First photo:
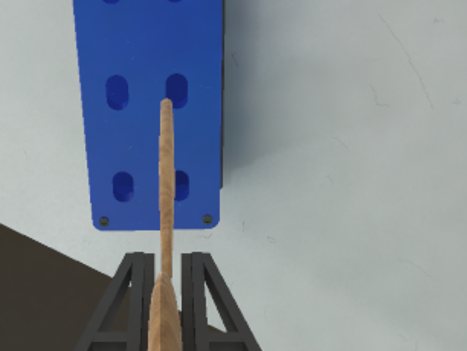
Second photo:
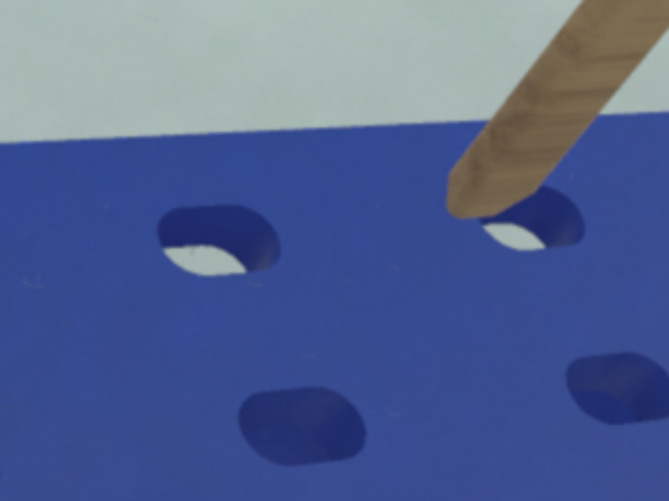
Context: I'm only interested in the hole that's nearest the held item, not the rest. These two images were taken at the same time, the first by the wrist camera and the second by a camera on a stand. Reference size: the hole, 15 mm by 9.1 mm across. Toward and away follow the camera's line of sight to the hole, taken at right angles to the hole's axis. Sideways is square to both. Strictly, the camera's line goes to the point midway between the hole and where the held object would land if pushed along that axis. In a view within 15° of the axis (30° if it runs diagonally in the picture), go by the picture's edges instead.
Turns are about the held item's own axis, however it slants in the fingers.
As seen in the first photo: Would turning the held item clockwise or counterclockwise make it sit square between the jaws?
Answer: clockwise

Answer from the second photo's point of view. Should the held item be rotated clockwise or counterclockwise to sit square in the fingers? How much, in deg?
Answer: clockwise, 4.2°

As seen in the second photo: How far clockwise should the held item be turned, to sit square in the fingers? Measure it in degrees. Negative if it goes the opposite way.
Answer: +4.2

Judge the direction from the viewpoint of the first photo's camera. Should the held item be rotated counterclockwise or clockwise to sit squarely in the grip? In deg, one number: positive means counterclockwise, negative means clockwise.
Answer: -4.2
